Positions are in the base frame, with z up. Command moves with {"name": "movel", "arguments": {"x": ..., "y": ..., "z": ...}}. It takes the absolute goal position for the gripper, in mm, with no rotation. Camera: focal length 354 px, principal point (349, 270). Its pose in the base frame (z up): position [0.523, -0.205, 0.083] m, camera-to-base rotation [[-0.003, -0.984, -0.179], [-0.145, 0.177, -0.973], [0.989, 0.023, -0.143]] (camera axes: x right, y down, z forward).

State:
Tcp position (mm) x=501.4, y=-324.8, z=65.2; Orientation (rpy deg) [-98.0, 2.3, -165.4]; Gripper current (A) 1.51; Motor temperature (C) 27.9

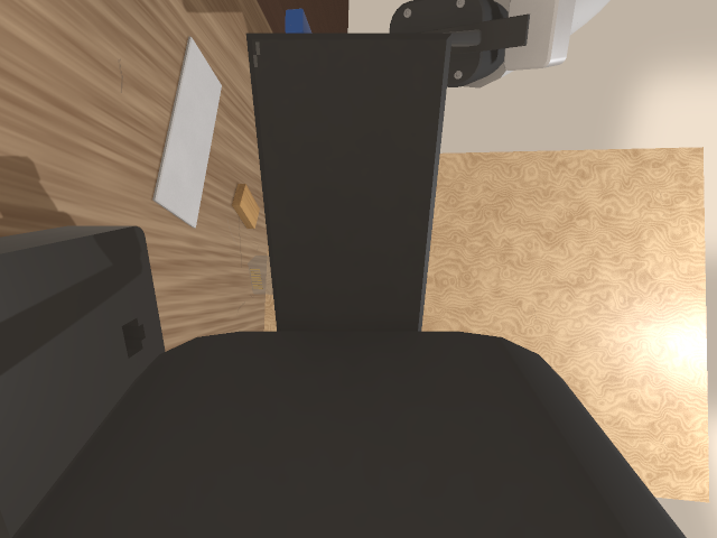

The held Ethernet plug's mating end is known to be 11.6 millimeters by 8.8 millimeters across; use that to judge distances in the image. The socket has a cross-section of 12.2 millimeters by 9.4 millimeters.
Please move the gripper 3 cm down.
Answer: {"name": "movel", "arguments": {"x": 501.4, "y": -324.8, "z": 35.2}}
